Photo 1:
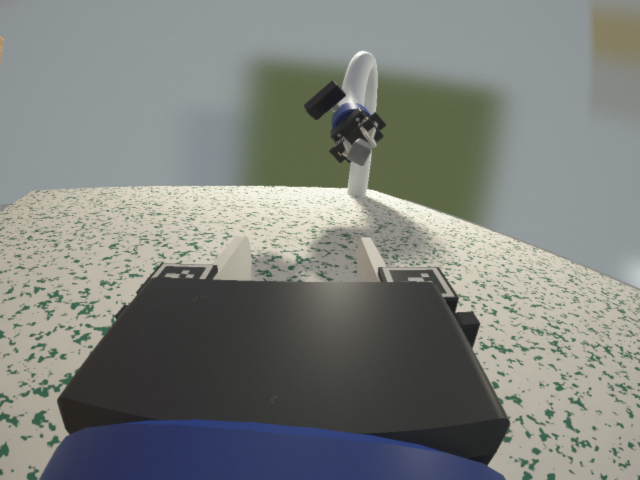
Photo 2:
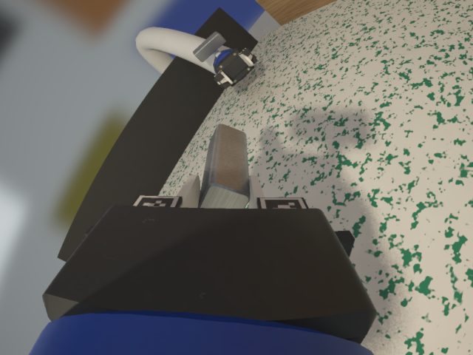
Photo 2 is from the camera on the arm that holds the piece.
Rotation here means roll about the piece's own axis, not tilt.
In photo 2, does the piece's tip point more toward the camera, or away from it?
away
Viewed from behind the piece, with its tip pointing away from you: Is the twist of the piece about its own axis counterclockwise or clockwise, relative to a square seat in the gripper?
clockwise
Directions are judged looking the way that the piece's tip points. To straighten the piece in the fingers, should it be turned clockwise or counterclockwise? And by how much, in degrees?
22.7° counterclockwise
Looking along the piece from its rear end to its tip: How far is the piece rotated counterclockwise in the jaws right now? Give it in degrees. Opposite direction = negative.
-22.7
